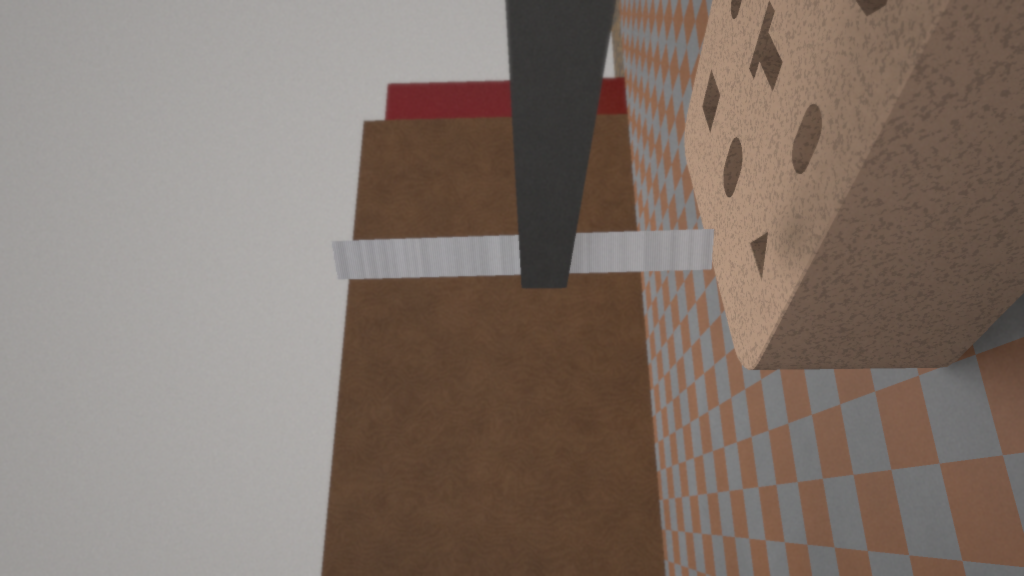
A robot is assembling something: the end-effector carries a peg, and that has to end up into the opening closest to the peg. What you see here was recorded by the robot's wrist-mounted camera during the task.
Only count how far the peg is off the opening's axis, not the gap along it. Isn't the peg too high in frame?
Yes
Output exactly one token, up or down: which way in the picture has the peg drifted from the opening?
up
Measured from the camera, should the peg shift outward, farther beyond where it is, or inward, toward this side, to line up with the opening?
Outward
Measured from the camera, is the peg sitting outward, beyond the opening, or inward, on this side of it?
Inward
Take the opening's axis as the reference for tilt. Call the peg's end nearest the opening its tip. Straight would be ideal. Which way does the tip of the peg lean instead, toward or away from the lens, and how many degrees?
Toward the lens, 3°
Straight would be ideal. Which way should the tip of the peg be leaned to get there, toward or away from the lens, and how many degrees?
Away from the lens, 3°
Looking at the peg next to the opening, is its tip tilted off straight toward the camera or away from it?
Its tip is tilted off toward the camera.
